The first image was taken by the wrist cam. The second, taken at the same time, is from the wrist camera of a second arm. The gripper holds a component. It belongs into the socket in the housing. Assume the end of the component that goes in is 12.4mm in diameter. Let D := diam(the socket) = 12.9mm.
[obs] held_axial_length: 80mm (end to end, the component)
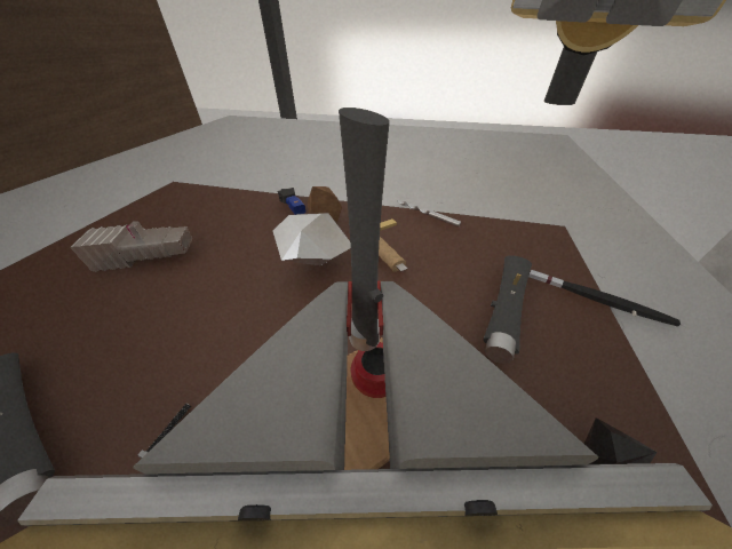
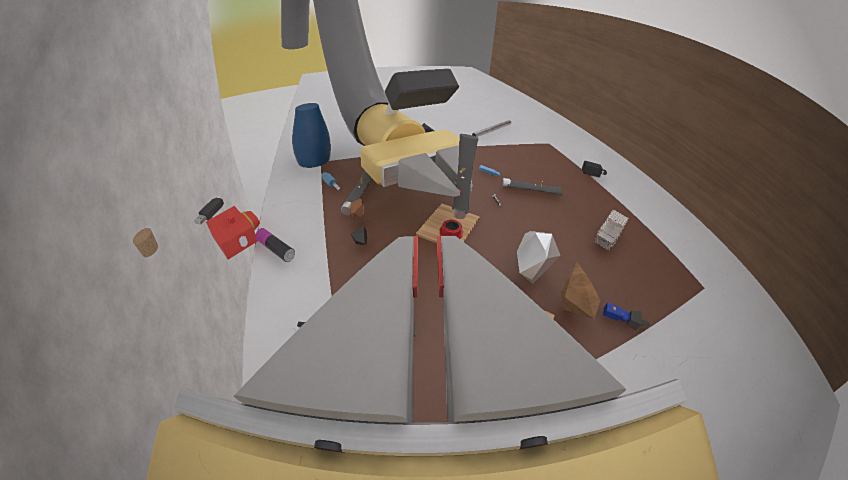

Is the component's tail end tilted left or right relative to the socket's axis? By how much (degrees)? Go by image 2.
left, 1 degree

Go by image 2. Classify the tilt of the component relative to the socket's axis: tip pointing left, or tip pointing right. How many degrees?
right, 1 degree

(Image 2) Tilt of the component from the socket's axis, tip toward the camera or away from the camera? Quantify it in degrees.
toward, 1 degree

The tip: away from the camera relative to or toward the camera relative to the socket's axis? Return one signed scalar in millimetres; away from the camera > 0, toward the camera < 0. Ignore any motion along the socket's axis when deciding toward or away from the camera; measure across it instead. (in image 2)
1.4
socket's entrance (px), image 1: (377, 360)
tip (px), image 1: (364, 338)
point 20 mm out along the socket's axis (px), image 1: (378, 332)
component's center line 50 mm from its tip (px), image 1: (363, 236)
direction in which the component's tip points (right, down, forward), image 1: [0.00, 0.73, 0.68]
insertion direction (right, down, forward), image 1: [0.01, 0.75, 0.66]
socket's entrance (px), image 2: (452, 225)
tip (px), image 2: (459, 215)
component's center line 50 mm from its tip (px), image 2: (465, 168)
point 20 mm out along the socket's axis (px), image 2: (454, 208)
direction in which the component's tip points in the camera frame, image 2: [-0.04, 0.78, 0.63]
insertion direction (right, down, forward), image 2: [-0.06, 0.77, 0.64]
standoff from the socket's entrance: 12.3 mm
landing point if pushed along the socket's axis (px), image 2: (458, 225)
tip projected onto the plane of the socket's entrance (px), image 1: (365, 355)
